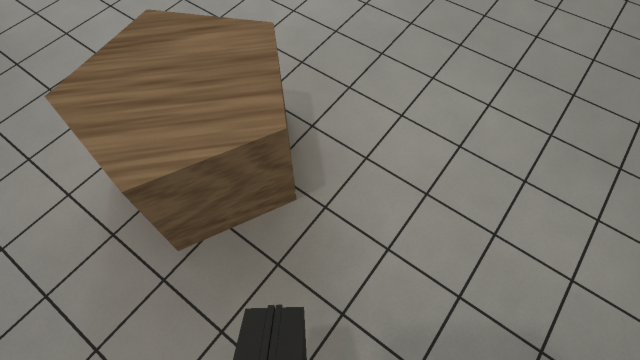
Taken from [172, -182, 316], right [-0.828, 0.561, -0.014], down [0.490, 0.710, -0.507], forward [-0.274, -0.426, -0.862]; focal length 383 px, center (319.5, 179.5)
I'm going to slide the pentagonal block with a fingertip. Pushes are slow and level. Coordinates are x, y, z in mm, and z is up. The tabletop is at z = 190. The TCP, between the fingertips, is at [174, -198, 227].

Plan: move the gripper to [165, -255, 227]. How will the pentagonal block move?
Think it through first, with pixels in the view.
The push goes from [278, 339] to [201, 145].
In the view, it goes mostly up.
The center of mass is at [196, 126]. Projected to the push's height, it's at [182, 94].
The push's line passes through the center of mass.
Pushing up, through the center of mass, slides it with almost no turn.
Answer: It slides along with almost no turn.

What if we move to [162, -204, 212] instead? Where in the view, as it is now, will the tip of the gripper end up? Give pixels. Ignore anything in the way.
[311, 300]

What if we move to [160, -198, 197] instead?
[329, 326]
